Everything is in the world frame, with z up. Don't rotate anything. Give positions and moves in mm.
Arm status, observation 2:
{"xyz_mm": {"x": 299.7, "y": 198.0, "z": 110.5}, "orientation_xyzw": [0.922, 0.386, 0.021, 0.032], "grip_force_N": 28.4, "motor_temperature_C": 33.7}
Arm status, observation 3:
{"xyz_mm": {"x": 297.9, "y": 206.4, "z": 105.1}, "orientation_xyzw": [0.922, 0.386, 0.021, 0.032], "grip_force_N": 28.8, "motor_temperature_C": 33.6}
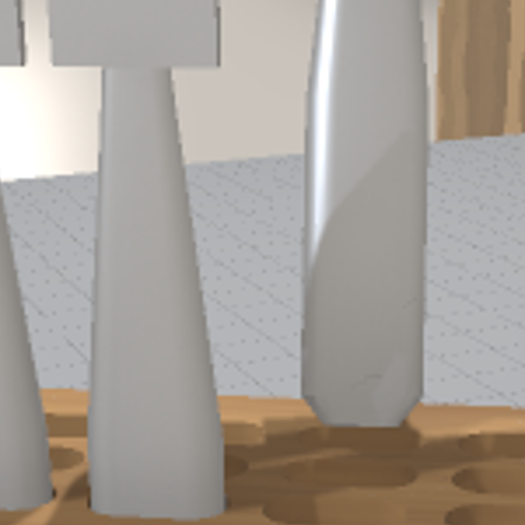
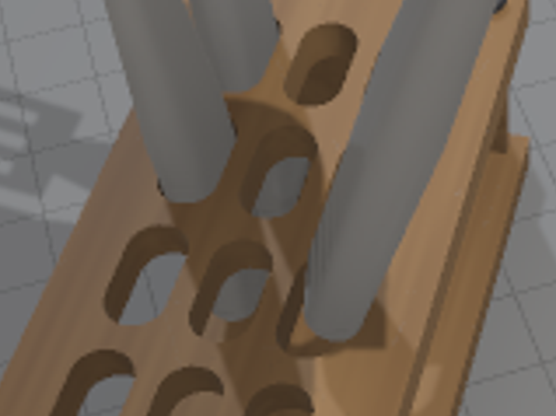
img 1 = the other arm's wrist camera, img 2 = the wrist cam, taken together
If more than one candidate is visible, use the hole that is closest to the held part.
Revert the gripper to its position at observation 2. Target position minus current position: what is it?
{"x": 1.8, "y": -8.4, "z": 5.4}
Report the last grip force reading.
28.8 N
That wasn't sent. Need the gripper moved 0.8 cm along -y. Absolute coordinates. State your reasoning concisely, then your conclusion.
Now at {"x": 297.9, "y": 206.4, "z": 105.1}
Move by {"x": 0.0, "y": -8.0, "z": 0.0}
x: 297.9 + 0.0 = 297.9
y: 206.4 - 8.0 = 198.4
z: 105.1 + 0.0 = 105.1
Answer: {"x": 297.9, "y": 198.4, "z": 105.1}
